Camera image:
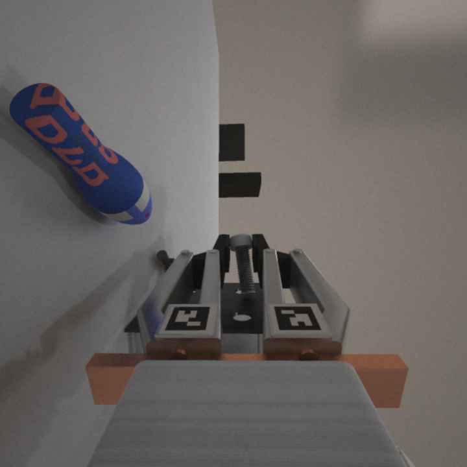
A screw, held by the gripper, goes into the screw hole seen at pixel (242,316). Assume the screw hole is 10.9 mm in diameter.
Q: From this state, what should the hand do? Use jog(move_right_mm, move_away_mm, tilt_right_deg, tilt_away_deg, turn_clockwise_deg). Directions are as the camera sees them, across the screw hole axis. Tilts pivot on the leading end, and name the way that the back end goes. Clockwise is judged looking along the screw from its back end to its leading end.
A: jog(-3.7, -26.2, 8, -27, 0)
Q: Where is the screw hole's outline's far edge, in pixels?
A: (242, 311)
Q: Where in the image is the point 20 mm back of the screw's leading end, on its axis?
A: (243, 263)
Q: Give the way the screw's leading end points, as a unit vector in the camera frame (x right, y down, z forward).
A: [0.12, 0.94, -0.31]
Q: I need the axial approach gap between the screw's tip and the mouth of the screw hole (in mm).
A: 2.7
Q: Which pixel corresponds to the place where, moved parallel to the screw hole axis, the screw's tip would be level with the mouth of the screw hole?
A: (248, 297)
